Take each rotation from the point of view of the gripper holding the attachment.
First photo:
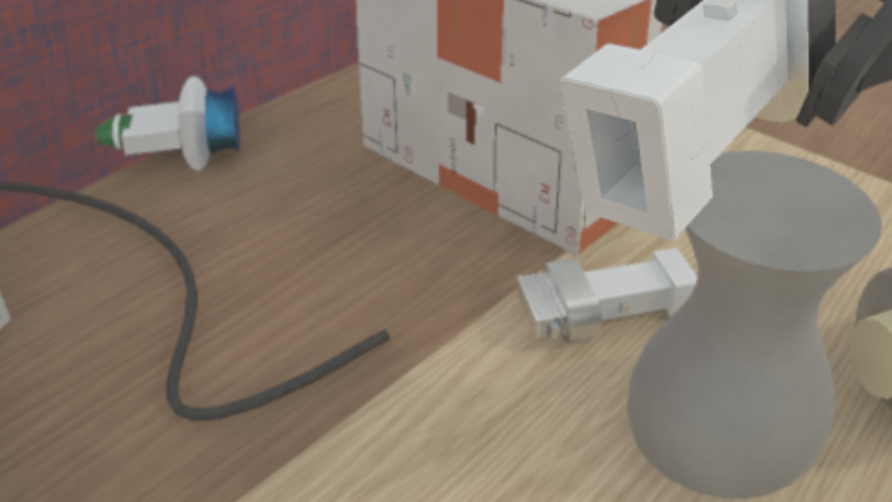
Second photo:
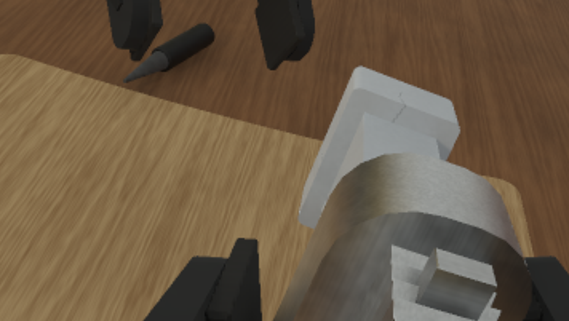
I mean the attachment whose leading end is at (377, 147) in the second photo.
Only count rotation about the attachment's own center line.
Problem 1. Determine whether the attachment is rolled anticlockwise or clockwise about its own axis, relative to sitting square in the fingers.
clockwise

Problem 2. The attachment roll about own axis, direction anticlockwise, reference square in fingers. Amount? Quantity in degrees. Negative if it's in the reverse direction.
-22
